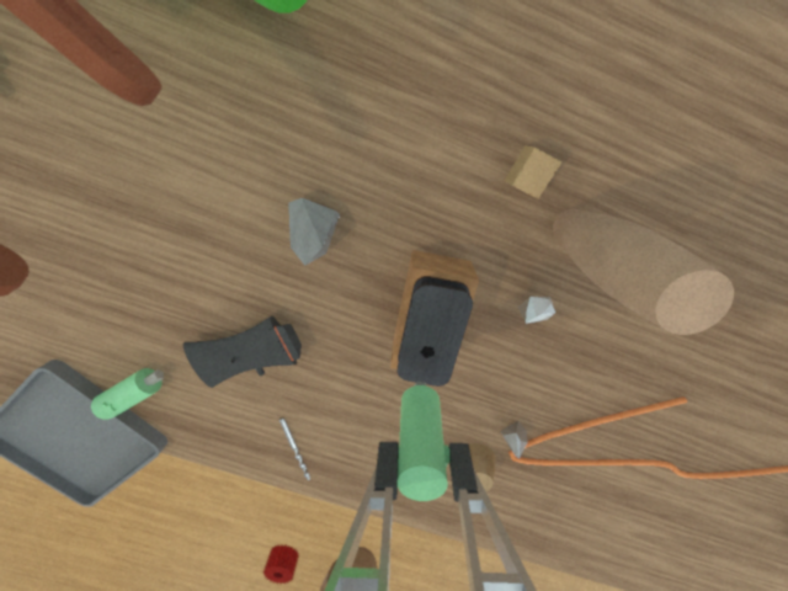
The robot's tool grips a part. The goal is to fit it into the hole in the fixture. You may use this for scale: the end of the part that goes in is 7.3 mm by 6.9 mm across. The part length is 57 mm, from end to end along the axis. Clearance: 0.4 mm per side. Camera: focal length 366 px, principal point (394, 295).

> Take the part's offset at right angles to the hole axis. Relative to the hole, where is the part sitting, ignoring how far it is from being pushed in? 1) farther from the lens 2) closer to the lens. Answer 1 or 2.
1
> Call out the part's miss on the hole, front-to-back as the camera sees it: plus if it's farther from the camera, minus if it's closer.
+13.9 mm
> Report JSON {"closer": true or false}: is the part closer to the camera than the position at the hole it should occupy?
{"closer": false}
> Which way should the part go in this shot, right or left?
It should go right.
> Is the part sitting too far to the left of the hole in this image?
Yes
